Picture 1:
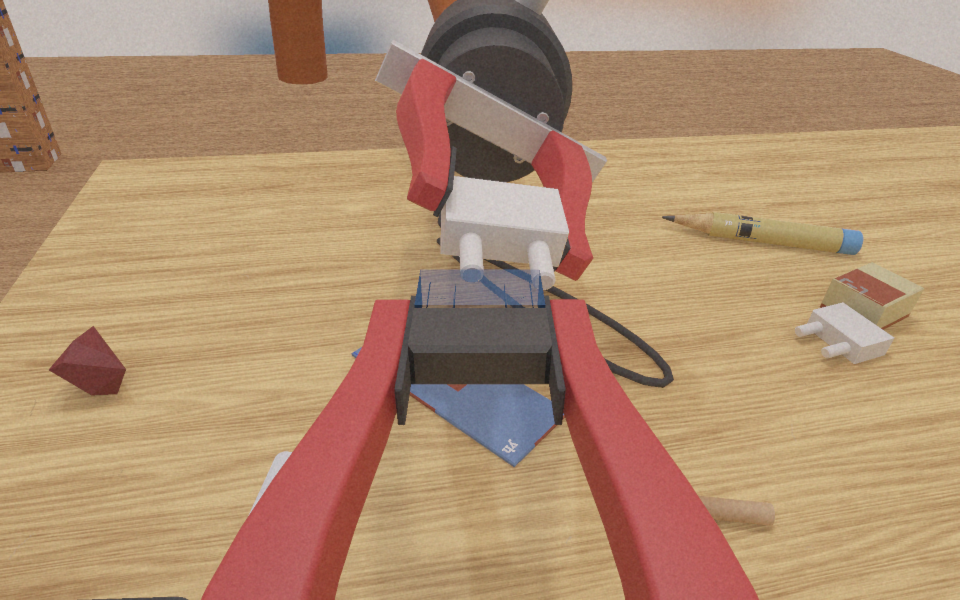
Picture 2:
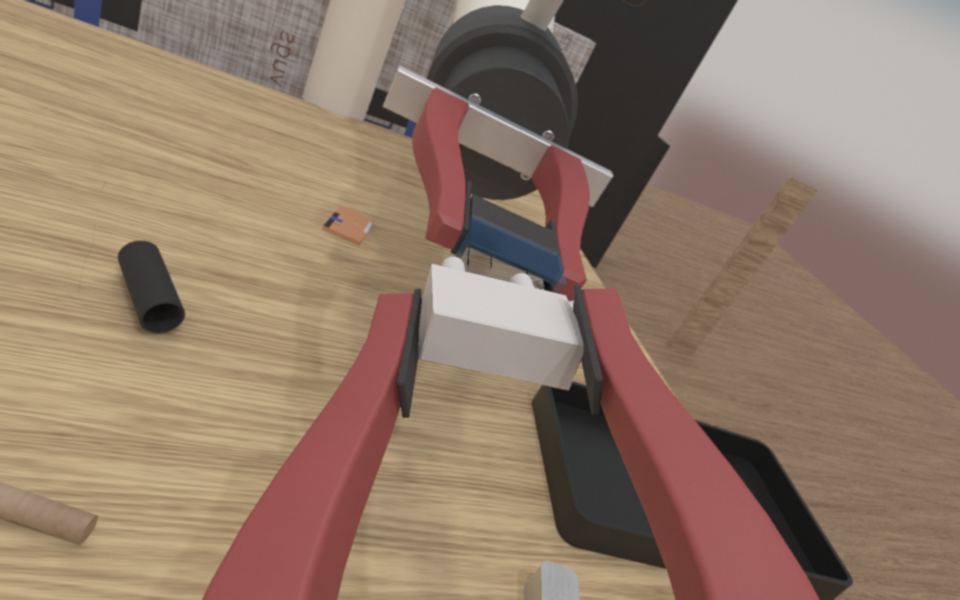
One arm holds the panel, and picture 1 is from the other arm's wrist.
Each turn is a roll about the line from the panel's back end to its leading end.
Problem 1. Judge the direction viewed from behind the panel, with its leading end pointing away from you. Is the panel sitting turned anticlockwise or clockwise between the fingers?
clockwise
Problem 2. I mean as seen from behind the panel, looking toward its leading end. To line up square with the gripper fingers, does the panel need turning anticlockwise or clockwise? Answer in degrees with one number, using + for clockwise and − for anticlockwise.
-19
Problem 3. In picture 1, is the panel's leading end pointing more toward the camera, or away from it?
toward
